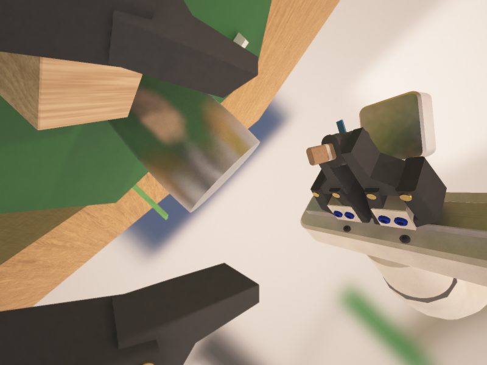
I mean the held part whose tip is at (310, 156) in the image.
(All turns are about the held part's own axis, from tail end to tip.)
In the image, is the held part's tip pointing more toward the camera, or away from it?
Toward
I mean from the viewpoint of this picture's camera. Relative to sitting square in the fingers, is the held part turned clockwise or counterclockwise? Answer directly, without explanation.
Counterclockwise
